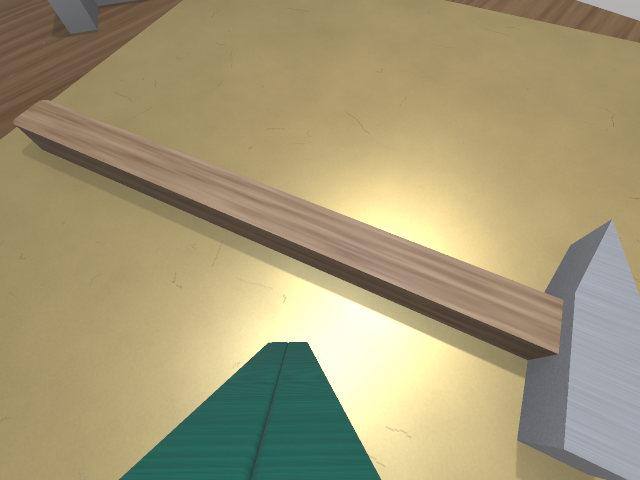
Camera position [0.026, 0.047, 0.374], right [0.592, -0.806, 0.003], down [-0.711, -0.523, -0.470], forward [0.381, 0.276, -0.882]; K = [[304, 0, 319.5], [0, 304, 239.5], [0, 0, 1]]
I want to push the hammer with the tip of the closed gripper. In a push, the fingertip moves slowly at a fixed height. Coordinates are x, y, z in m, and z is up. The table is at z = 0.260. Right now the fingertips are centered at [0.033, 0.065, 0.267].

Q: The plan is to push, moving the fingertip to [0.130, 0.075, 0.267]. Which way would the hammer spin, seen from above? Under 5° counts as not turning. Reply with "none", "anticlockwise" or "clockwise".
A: clockwise

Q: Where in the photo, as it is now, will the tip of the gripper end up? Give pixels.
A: [402, 156]

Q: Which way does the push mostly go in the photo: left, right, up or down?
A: up

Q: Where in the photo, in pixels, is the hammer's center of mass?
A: [515, 322]

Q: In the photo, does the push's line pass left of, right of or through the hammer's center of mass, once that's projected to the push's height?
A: Left of it
